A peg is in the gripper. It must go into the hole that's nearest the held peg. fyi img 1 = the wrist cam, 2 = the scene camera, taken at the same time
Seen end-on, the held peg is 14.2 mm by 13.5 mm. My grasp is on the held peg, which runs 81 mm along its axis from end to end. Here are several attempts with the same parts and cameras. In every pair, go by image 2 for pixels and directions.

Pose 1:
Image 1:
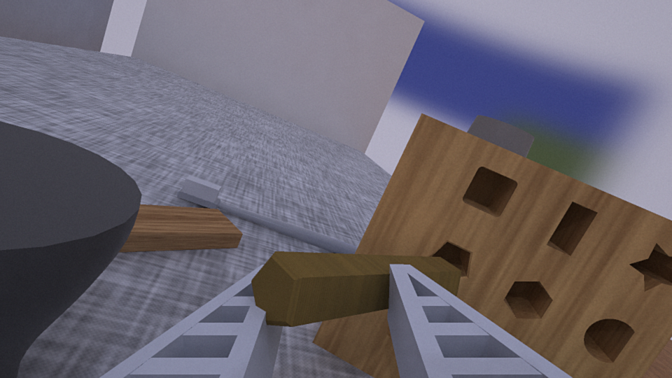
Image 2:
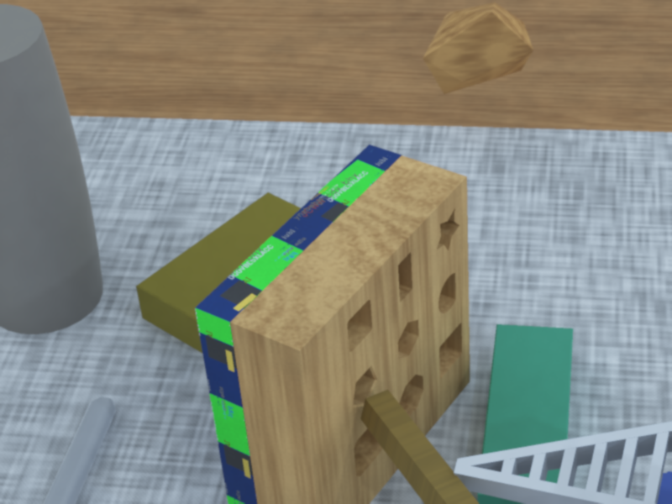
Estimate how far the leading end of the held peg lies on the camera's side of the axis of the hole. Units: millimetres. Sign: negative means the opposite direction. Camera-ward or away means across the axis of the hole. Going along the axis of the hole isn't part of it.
-3.6
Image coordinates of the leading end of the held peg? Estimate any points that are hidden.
(376, 405)
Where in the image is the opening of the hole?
(364, 388)

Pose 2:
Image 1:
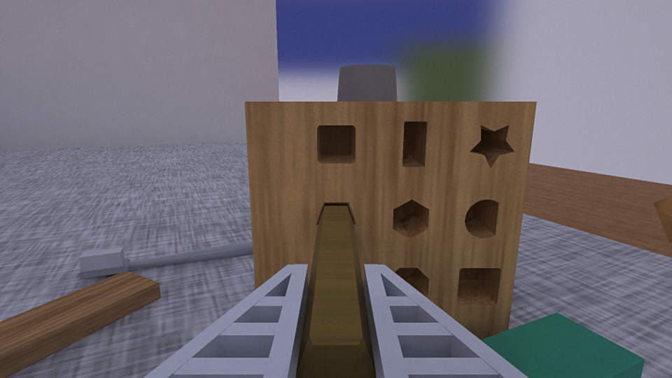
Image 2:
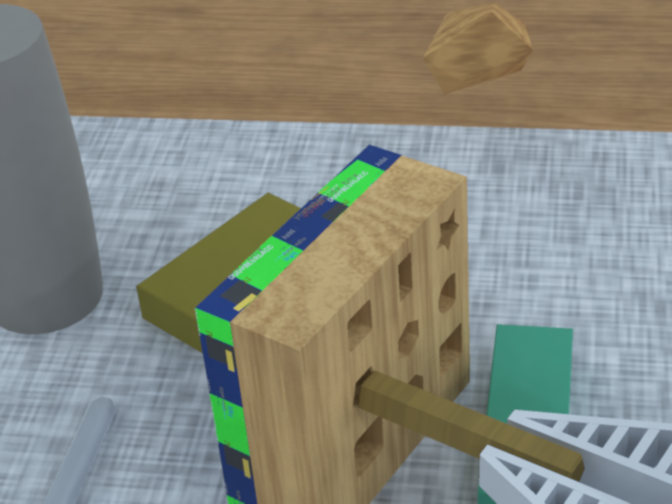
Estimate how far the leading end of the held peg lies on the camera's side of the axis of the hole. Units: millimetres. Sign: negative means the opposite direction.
0.0
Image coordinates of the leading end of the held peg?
(366, 389)
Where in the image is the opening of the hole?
(364, 388)
